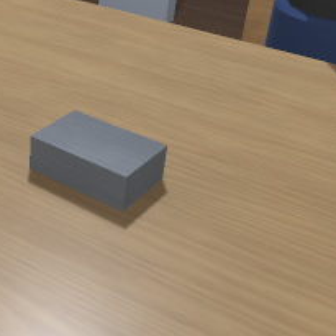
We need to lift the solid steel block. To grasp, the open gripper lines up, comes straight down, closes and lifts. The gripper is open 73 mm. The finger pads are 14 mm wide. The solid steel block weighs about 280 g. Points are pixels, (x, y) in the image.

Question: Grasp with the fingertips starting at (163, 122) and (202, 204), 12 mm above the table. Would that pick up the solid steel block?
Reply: No.
